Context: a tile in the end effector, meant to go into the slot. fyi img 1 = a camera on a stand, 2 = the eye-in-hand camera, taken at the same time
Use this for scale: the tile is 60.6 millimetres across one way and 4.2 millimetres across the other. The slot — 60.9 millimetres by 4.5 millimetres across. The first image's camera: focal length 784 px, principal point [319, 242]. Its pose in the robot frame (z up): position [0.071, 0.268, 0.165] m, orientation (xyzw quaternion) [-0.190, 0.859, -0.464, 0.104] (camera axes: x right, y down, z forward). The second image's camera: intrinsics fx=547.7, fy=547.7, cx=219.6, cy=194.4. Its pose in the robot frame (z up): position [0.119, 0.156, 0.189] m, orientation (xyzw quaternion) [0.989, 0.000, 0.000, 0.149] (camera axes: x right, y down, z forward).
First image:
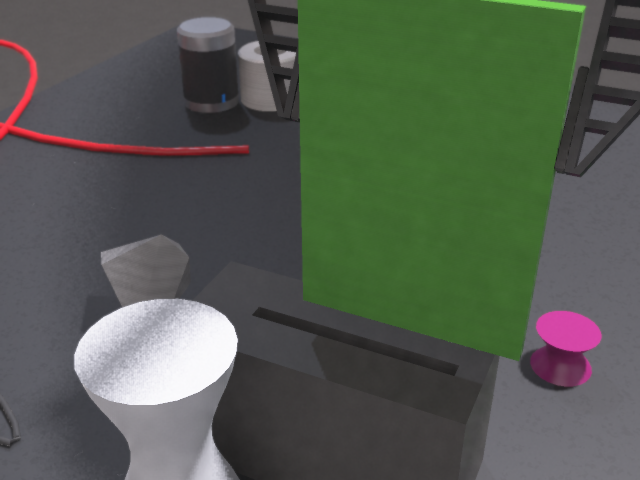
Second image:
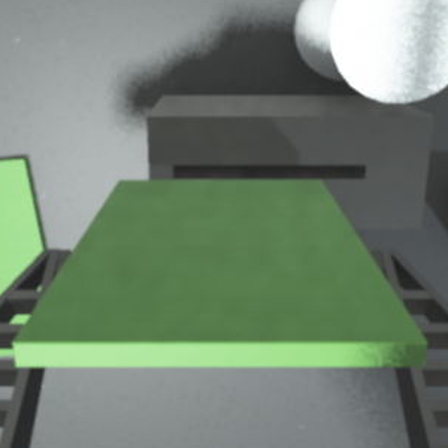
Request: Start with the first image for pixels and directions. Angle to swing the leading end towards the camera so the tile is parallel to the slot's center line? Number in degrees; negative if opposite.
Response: 0.0
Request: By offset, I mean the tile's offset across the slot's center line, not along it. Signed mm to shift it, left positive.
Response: 15 mm
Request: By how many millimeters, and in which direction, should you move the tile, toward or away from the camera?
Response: 3 mm away from the camera
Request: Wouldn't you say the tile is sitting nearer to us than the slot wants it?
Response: Yes
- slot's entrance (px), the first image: [351, 339]
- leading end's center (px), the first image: [408, 325]
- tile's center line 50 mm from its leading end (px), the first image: [420, 158]
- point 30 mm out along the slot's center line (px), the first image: [353, 250]
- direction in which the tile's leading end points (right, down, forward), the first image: [0.00, 0.84, 0.55]
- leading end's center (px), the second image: [220, 186]
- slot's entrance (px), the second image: [269, 172]
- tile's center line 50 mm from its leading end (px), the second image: [220, 251]
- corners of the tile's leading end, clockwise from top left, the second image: [119, 179], [320, 179], [320, 193], [119, 193]
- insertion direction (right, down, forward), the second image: [0.00, -0.29, 0.96]
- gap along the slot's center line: 9 mm
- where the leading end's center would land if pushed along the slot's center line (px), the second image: [220, 178]
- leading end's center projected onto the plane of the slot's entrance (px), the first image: [406, 350]
